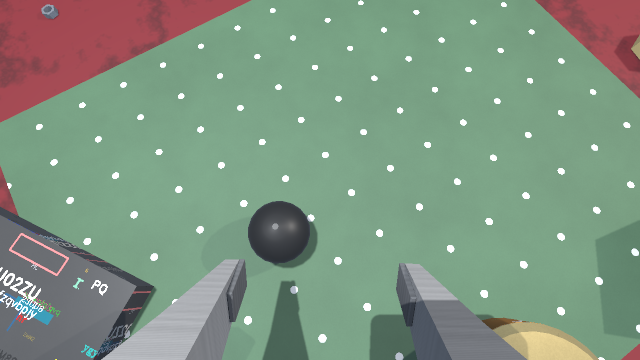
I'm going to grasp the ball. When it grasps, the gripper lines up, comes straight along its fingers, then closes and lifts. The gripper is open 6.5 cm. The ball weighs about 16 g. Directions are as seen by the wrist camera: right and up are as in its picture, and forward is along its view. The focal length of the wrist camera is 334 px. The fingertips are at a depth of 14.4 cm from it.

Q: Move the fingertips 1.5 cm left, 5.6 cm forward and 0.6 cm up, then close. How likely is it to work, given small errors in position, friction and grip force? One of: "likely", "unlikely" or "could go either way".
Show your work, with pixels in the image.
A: Open fingertips: (241, 236) and (350, 239)
Their height above the table: 2.1 cm
Way in: clear.
The fingers overlap it by 1.5 cm from their tips.
Width at the pads: 3.4 cm
Once gripped, the pads press on it about 15° from head-on.
Weight: about 16 g
Center of mass: (279, 231)
The pads can hold that.
Answer: likely

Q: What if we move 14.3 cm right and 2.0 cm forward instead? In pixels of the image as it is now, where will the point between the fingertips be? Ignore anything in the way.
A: (612, 262)

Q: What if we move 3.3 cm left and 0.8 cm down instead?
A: (244, 291)

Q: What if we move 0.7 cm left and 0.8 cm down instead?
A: (304, 293)

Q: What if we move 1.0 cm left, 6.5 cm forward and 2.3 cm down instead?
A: (304, 281)

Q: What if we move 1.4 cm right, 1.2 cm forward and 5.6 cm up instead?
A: (351, 147)

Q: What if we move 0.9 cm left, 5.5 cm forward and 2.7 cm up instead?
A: (305, 201)

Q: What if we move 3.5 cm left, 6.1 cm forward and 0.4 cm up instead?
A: (263, 238)
